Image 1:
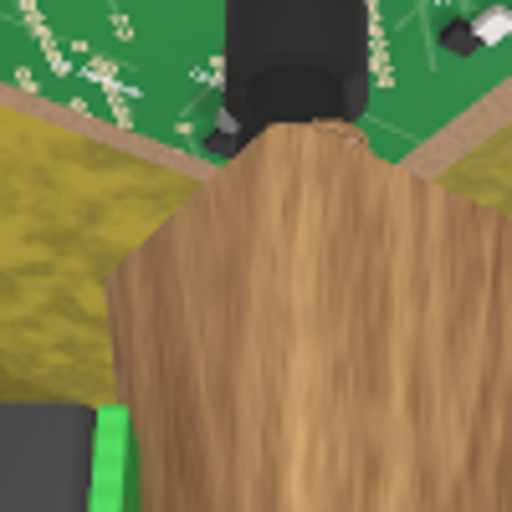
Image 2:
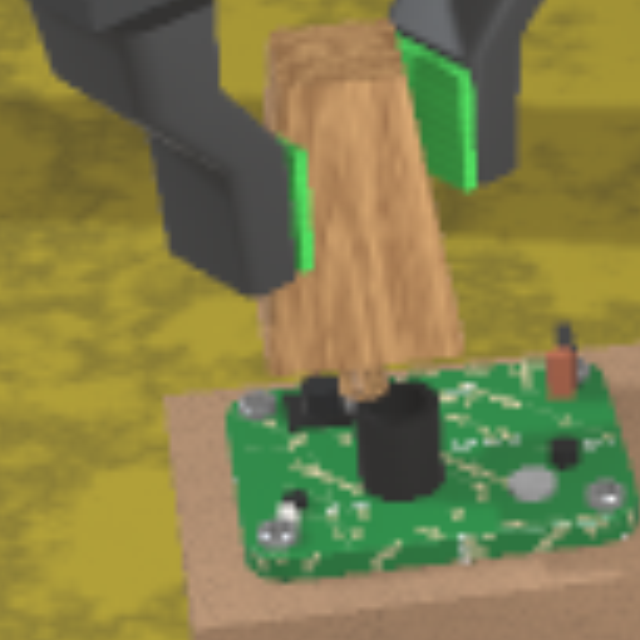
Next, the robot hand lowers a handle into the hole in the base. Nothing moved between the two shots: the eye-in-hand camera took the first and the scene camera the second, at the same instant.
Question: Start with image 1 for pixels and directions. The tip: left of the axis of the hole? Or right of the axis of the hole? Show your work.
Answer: Tip at (328, 143), hole at (295, 97)
Gap along the axis ≈ 2.3 mm
Pushed straight in, it lands at (328, 124)
Its miss has a component of 33.4 px right
Scale that way ≈ 10.76 px/mm
Offset = 33.4 / 10.76 = 3.1 mm
So: Right
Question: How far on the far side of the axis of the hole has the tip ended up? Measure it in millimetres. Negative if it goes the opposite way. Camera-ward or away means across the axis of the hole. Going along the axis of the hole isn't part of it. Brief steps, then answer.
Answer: Image 1: tip at (328, 143), hole at (295, 97)
Image 2: tip at (363, 387), hole at (396, 401)
Let g be the gap along the axis, d the offset away from image 1's camera, and s the offset to the right in image 1
s ≈ 3.1 mm
In image 1 it looks 4.3 mm out along the axis: 0.77 g + 0.63 d - 0.01 s = 4.3
In image 2 it looks -4.9 mm across the axis (right is positive): -0.62 d - 0.78 s = -4.9
Solving: g = 2.3 mm, d = 4.0 mm
So: 4.0
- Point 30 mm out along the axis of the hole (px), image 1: (289, 383)
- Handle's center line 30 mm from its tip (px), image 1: (326, 430)
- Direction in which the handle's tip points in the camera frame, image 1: [0.03, -0.92, 0.39]
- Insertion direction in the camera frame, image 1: [0.03, -0.92, 0.39]
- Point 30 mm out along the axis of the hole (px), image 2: (383, 238)
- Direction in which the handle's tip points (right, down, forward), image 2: [-0.01, 0.83, 0.56]
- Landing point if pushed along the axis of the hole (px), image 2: (364, 400)
